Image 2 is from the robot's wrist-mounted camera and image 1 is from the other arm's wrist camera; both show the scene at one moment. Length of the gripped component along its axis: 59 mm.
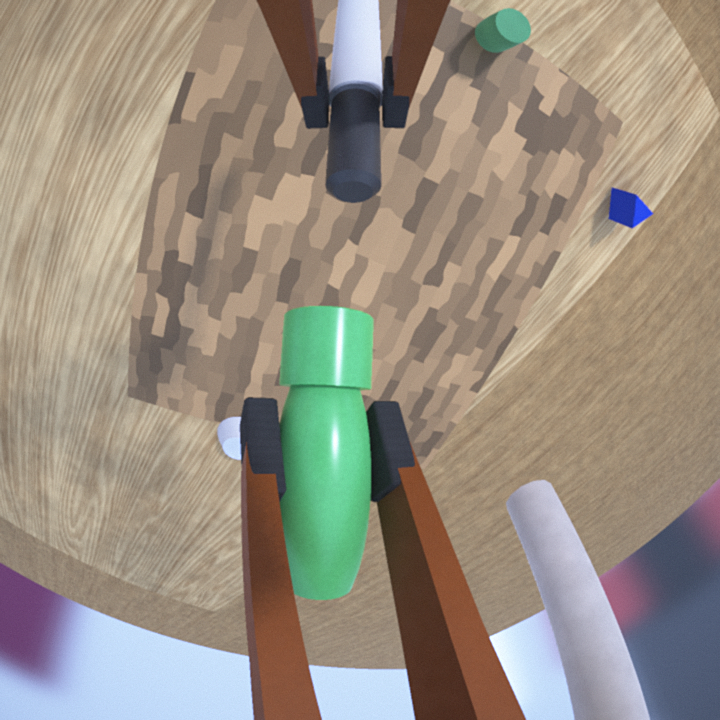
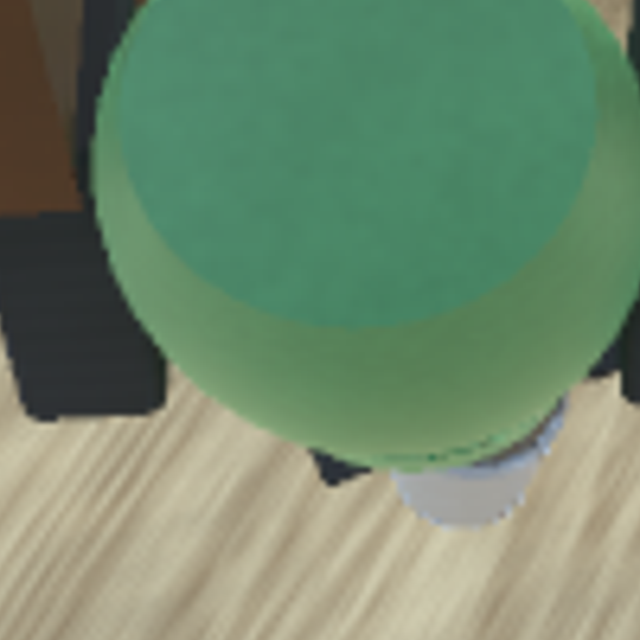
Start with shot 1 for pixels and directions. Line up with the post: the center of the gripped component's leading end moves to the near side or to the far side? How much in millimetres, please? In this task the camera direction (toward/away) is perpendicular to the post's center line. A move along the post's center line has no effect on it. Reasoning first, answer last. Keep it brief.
Leading end at (328, 317), post at (353, 192)
Gap along the axis ≈ 31.6 mm
Pushed straight on, it lands at (333, 193)
Its miss has a component of 1.3 px to the far side
Scale that way ≈ 2.25 px/mm
Offset = 1.3 / 2.25 = 0.6 mm
=> Near side, 0.6 mm
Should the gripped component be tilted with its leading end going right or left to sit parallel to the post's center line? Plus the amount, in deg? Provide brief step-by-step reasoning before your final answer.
Leading end at (328, 317)
50 mm back along its center line: (319, 548)
If it were straight, that would be at (325, 550)
The difference has a component of 6.0 px left
At about 4.69 px/mm, that's 6.0 / 4.69 = 1.3 mm
Its back end leans asin(1.3 / 50) = 1° that way, so its leading end points right
=> Left, 1°
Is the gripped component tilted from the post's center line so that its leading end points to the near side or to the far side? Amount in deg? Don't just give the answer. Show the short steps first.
If it were straight, the gripped component would be seen about 75° from end-on
It's seen about 76° from end-on
Its back end leans 76 - 75 = 1° to the far side, so its leading end points to the near side
=> Near side, 1°
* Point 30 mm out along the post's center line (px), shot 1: (350, 310)
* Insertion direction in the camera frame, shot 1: [0.01, -0.99, 0.15]
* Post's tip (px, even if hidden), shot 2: (479, 336)
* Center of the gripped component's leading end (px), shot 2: (411, 305)
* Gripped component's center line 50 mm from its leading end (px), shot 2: (369, 156)
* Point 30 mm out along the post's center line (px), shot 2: (488, 272)
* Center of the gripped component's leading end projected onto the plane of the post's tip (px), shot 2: (416, 367)
